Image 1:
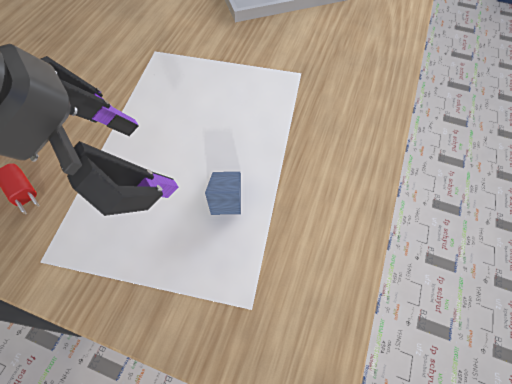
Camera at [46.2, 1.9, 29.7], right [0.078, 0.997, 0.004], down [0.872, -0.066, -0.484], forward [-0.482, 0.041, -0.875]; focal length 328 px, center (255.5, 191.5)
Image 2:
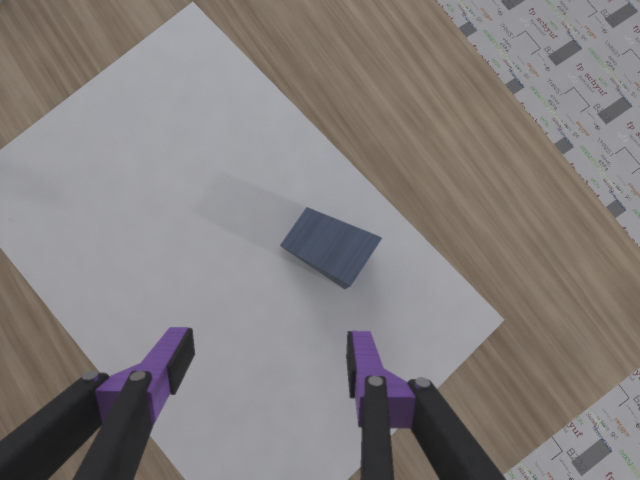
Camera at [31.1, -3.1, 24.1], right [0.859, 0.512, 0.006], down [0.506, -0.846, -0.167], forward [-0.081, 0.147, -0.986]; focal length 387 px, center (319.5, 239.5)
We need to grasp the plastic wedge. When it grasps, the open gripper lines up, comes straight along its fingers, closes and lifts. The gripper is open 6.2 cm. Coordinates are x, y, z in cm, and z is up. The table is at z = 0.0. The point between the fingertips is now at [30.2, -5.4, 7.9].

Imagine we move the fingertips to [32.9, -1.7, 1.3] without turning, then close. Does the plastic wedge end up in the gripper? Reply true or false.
false

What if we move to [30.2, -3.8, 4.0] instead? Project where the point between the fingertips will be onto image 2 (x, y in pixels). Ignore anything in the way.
[296, 307]

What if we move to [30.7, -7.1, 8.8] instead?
[254, 392]

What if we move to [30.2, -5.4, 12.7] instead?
[250, 358]

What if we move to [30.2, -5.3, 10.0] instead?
[264, 345]
